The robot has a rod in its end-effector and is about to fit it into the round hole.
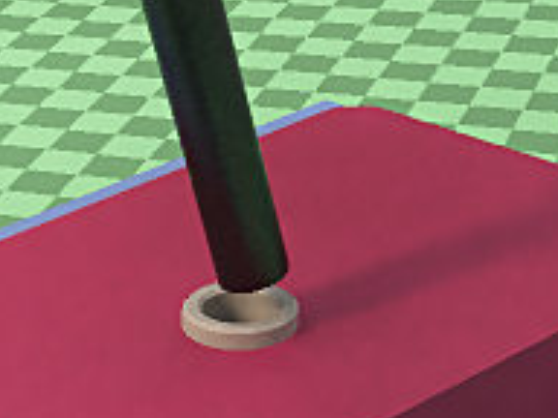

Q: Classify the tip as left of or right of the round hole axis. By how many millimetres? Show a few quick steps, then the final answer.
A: Tip at (253, 273), round hole at (240, 304)
Gap along the axis ≈ 4.1 mm
Pushed straight in, it lands at (253, 309)
Its miss has a component of 13.0 px right
Scale that way ≈ 9.6 px/mm
Offset = 13.0 / 9.6 = 1.4 mm
Final answer: Right, 1.4 mm
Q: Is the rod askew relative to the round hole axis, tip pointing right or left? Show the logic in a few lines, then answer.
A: Tip at (253, 273)
20 mm back along its center line: (208, 100)
If it were straight, that would be at (257, 88)
The difference has a component of 49.3 px left
At about 10.3 px/mm, that's 49.3 / 10.3 = 4.8 mm
Its top leans asin(4.8 / 20) = 14° that way, so its tip points right
Final answer: Right
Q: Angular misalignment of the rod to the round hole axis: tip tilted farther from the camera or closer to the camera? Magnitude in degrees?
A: Farther, 4°
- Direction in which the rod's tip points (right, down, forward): [0.32, 0.76, 0.56]
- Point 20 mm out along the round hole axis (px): (243, 123)
